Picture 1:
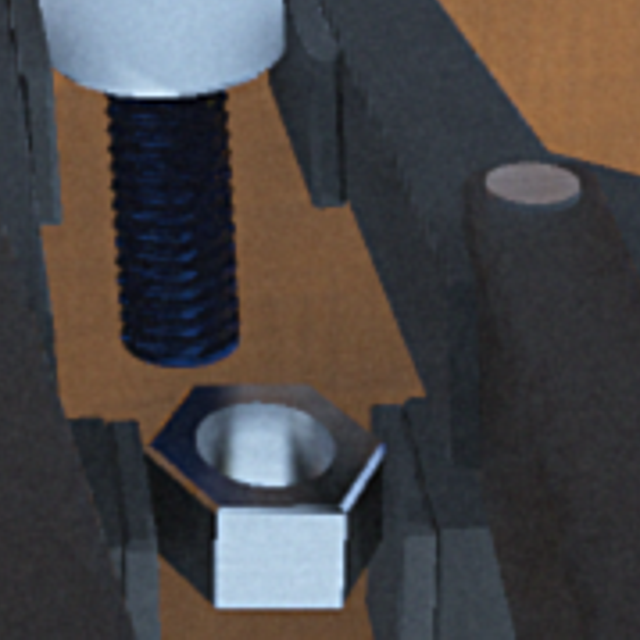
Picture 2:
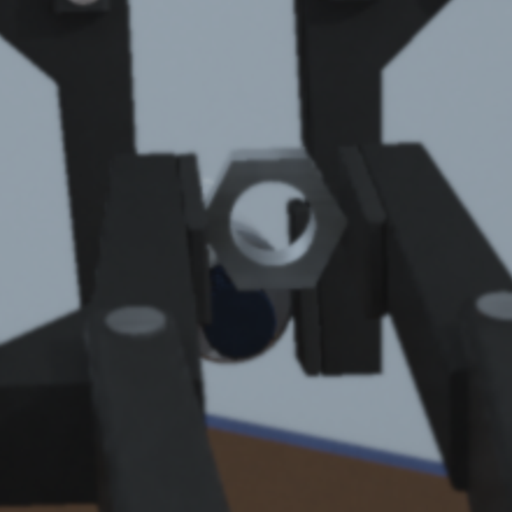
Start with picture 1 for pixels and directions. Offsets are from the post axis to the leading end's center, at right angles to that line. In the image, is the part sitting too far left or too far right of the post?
Right
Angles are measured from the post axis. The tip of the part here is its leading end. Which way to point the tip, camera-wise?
Away from the camera.
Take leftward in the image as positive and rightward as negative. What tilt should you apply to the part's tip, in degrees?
3.9°
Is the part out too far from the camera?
No
